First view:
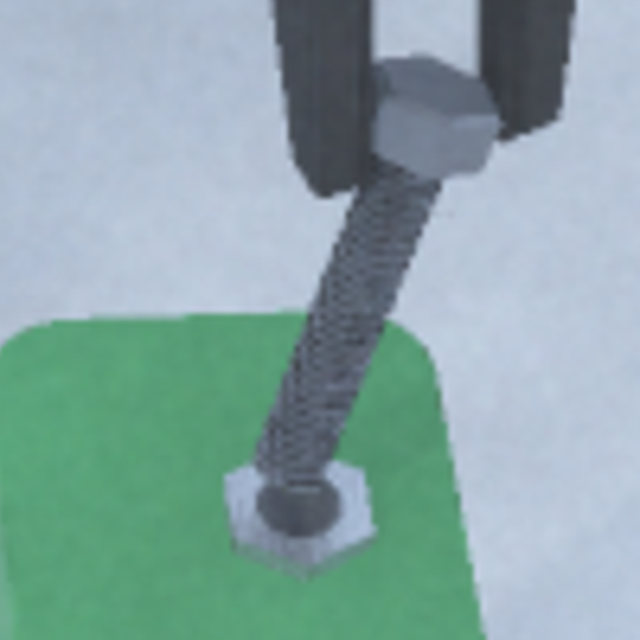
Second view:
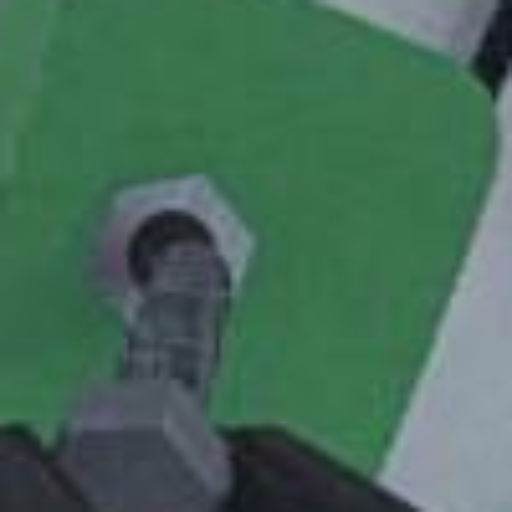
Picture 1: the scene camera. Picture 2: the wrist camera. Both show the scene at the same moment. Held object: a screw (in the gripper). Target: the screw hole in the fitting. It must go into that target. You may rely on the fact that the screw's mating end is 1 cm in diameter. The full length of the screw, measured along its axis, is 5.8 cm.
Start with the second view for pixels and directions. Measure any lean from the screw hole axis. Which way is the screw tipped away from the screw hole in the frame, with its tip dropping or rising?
rising
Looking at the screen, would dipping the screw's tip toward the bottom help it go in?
Yes
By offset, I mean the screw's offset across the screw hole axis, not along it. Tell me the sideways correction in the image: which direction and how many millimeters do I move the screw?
Left, 1 mm
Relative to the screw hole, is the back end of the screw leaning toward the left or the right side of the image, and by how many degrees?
Toward the left side, 20 degrees
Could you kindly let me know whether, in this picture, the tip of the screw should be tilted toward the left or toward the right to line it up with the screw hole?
The tip should be tilted toward the left.
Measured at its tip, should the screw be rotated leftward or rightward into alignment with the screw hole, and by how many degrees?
Leftward, 20°
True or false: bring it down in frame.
False
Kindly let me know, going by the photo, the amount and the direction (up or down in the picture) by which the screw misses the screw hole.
Down, 2 mm
